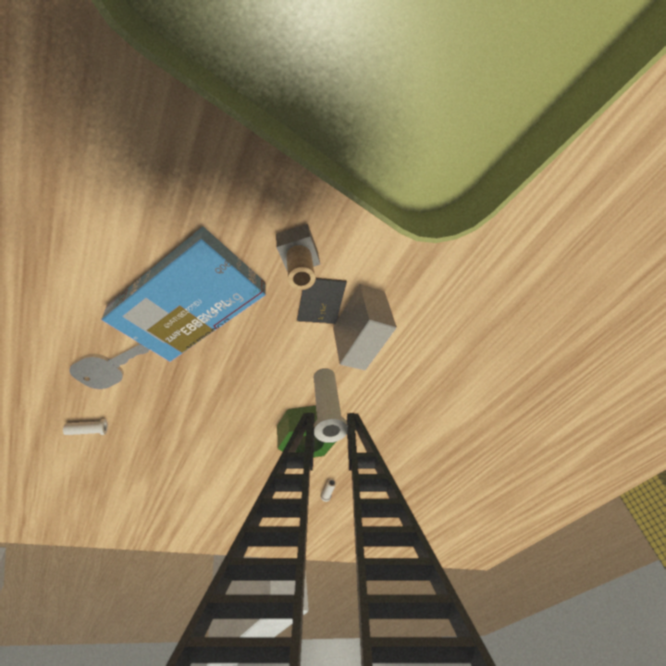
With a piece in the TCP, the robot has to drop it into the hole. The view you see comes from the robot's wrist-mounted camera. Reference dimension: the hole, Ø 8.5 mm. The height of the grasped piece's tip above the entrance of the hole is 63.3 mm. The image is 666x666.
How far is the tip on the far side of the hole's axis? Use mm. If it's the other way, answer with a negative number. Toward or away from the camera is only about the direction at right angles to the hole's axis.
-3

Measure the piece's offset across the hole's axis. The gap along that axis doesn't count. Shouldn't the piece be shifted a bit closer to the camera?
No

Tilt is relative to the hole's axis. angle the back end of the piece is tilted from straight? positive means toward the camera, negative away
+7.5°

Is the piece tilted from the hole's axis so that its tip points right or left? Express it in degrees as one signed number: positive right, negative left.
+0.7

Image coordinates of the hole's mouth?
x=301, y=278

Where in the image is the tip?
x=324, y=376

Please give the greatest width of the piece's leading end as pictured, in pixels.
22 px

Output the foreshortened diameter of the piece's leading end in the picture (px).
16 px

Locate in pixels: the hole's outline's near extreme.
x=300, y=271

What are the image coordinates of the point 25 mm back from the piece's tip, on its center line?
x=331, y=430

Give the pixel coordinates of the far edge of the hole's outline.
x=302, y=286

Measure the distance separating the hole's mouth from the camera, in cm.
20.5 cm

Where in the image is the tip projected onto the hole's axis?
x=314, y=383

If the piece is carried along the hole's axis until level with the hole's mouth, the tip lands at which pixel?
x=309, y=272
